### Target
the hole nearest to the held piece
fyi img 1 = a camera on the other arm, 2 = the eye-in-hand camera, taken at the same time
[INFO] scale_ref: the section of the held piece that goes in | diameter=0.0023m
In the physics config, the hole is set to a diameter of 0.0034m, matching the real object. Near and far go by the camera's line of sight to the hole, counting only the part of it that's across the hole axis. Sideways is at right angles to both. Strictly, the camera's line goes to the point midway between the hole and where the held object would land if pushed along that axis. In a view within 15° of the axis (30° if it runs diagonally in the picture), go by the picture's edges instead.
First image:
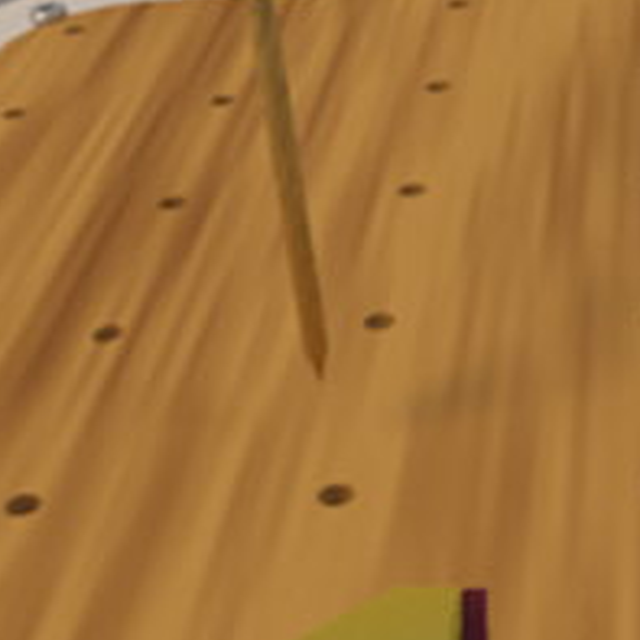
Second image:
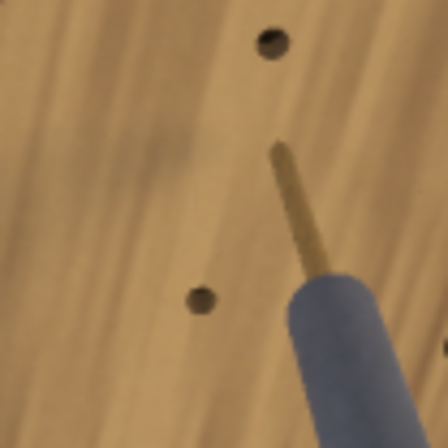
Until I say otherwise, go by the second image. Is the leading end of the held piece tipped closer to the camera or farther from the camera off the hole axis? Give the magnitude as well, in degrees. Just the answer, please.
farther, 1 degree
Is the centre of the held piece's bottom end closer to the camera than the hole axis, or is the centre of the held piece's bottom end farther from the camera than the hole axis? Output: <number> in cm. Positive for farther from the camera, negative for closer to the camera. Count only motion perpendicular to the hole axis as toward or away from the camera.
0.68
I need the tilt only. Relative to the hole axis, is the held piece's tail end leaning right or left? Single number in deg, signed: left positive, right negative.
1
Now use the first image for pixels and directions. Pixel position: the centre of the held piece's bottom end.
(320, 380)
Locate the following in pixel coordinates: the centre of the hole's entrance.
(336, 495)
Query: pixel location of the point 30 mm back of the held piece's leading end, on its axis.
(269, 60)
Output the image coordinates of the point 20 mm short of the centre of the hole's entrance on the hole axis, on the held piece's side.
(297, 299)
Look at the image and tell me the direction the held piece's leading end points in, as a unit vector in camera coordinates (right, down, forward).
[0.07, 0.81, 0.59]
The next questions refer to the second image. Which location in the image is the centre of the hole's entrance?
(272, 43)
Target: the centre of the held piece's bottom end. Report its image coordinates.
(276, 141)
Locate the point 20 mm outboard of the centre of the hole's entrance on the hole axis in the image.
(303, 111)
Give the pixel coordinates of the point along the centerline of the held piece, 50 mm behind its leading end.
(352, 378)
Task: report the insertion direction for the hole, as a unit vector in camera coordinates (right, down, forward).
[0.00, -0.49, 0.87]
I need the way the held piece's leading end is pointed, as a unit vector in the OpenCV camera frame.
[0.03, -0.49, 0.87]
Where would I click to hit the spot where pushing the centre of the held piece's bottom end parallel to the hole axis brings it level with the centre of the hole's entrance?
(266, 116)
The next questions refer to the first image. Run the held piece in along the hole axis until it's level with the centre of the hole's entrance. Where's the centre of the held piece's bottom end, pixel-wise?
(333, 445)
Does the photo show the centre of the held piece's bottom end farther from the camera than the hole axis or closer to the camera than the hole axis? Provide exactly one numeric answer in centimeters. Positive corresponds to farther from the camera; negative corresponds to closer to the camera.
0.76
